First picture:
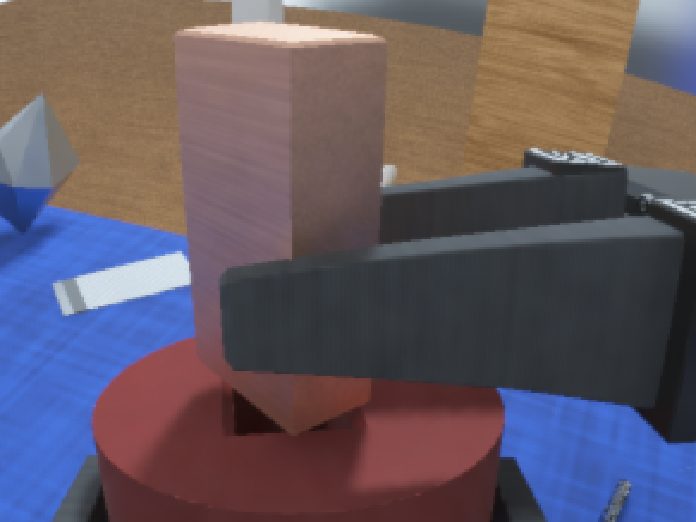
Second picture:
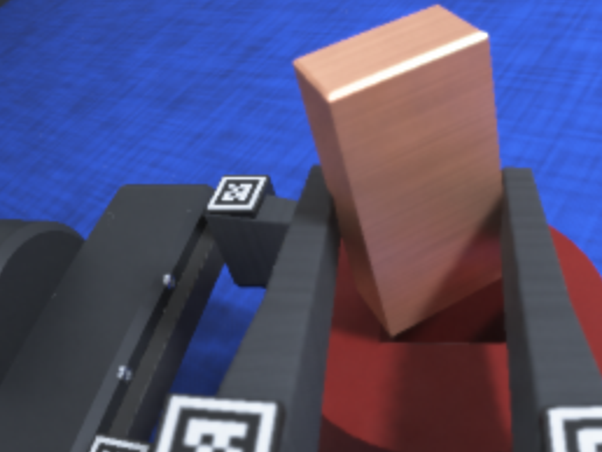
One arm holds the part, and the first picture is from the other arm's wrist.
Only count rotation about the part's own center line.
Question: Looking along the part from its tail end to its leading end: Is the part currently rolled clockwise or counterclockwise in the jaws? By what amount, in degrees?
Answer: counterclockwise, 31°
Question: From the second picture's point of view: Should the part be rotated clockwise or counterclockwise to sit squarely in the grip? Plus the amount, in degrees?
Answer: clockwise, 31°
